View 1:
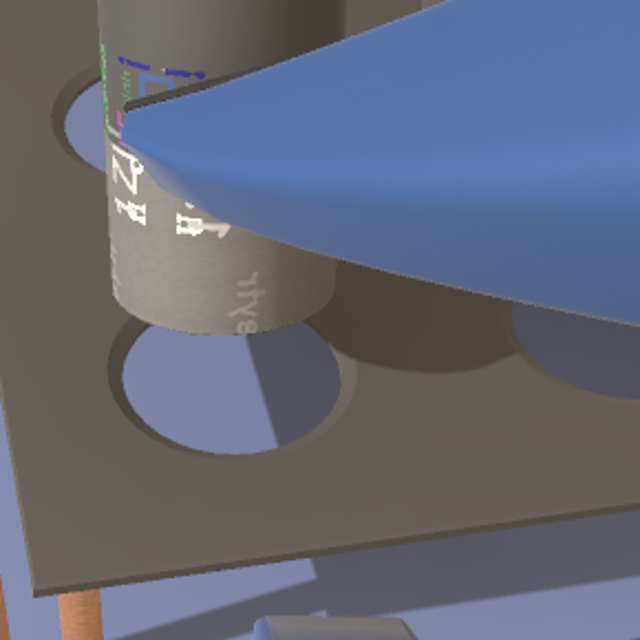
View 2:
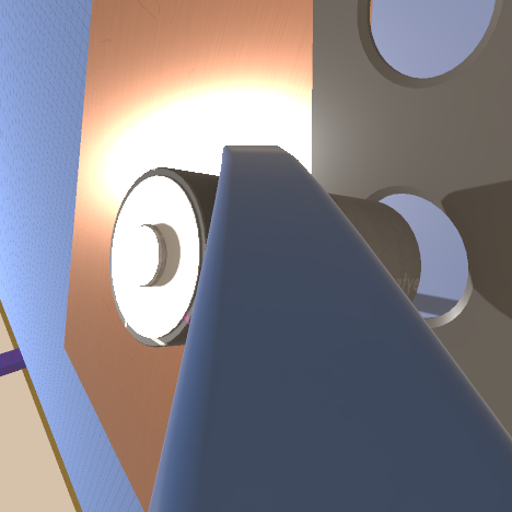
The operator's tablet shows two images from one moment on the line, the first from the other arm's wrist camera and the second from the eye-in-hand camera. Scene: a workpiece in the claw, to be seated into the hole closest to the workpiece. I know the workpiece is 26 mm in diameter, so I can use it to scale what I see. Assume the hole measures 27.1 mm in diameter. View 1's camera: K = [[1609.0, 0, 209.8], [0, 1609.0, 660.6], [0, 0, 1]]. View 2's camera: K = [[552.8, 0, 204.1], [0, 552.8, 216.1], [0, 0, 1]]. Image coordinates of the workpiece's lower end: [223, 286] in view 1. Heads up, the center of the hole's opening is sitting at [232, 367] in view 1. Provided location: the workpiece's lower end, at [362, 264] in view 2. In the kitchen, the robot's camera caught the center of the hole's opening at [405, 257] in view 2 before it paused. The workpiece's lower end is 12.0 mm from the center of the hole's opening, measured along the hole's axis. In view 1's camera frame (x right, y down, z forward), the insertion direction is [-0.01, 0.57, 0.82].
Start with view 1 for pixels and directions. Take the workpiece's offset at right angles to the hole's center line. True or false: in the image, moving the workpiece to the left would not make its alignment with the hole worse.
False

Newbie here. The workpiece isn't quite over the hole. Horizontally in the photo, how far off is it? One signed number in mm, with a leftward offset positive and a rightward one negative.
+1.3 mm

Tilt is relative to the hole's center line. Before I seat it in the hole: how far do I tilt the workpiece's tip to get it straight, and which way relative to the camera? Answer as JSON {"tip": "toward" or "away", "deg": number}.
{"tip": "away", "deg": 16.5}

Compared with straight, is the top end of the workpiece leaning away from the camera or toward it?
Away

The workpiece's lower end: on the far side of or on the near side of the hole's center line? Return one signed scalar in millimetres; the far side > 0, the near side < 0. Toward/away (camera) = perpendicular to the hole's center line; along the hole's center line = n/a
0.9

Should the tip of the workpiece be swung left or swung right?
It should be swung left.
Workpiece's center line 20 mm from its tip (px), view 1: [222, 116]
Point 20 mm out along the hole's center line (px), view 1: [236, 238]
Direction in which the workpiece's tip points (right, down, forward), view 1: [0.01, 0.78, 0.62]
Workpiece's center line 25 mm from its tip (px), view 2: [273, 260]
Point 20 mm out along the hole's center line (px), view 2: [338, 281]
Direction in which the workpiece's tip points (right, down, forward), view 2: [0.79, 0.08, 0.61]
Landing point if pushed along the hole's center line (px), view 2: [401, 250]
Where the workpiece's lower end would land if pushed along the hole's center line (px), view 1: [221, 361]

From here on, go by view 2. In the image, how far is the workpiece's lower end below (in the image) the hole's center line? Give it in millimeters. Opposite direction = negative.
-1.6

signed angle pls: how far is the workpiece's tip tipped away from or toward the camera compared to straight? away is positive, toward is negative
+10.4°

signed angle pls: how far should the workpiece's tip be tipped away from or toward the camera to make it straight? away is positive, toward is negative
-10.4°
